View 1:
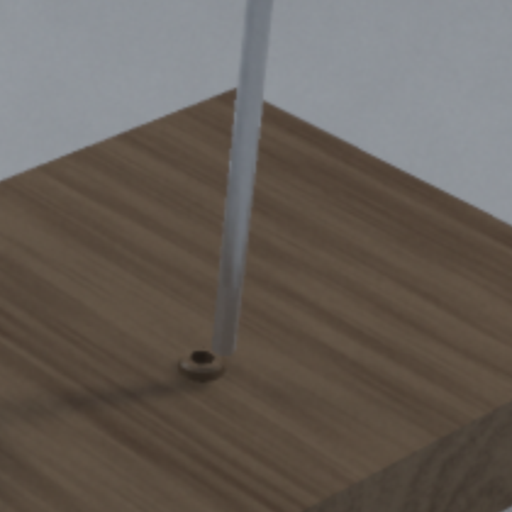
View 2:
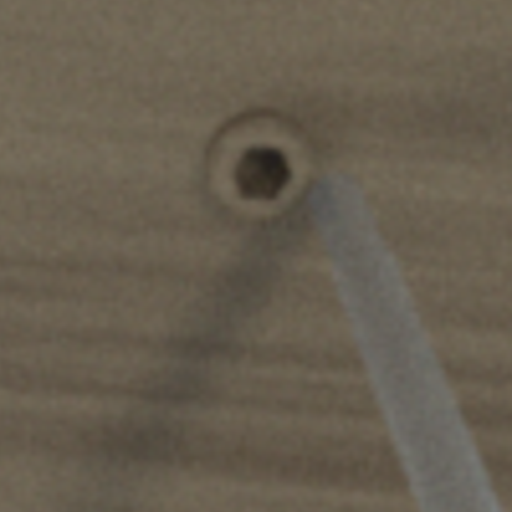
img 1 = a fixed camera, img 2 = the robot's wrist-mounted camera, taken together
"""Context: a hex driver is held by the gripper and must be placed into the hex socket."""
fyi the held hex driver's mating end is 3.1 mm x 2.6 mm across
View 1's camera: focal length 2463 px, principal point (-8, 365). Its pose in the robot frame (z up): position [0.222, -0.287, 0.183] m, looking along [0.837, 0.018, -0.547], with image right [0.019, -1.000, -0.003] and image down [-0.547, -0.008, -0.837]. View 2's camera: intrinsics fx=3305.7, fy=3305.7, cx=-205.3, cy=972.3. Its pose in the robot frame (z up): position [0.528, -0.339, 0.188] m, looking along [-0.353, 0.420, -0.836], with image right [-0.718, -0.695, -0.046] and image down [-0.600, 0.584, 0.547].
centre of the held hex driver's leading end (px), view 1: (223, 350)
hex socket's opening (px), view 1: (202, 357)
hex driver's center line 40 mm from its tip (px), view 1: (253, 56)
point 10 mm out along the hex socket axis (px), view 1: (205, 287)
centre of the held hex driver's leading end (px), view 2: (335, 197)
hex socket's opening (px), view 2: (261, 173)
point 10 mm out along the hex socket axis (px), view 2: (276, 242)
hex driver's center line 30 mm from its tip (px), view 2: (431, 438)
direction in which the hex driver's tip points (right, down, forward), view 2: [-0.01, -0.55, 0.84]
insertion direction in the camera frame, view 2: [0.05, -0.55, 0.84]
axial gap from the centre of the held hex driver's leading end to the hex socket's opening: 3 mm
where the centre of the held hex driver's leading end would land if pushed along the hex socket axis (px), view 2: (330, 178)
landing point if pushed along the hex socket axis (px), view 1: (222, 370)
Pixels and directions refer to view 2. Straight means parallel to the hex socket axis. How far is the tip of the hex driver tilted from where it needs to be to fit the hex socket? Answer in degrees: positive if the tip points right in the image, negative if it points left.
-2.7°
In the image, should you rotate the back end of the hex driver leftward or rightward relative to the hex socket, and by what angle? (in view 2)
Leftward, 2.7°
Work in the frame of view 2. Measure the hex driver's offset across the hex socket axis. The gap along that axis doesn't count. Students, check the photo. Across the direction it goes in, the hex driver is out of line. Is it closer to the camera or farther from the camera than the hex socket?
Farther
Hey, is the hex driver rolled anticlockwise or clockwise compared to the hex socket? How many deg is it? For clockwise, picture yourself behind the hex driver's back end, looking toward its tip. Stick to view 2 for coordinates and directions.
clockwise, 1.0 degrees
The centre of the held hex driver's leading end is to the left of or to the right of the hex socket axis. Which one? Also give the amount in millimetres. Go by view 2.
right, 3 mm
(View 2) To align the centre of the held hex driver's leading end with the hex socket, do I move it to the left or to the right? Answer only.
left
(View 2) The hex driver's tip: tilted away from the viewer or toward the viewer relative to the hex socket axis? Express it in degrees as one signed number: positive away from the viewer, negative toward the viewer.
-1.0
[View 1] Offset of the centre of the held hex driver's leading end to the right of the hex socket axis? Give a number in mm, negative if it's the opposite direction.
3
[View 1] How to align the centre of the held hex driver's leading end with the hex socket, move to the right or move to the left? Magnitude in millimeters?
left, 3 mm
